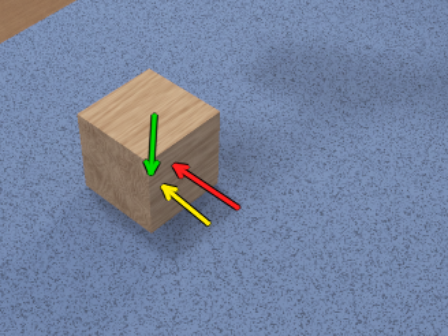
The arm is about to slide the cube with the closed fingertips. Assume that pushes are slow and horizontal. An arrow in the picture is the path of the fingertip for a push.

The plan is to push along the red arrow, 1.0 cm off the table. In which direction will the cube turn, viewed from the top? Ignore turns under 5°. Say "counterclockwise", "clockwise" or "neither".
counterclockwise

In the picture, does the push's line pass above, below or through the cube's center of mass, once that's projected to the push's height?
Above it

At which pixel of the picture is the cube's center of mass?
[150, 149]

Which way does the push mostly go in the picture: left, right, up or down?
left

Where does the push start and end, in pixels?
From [237, 207] to [174, 165]
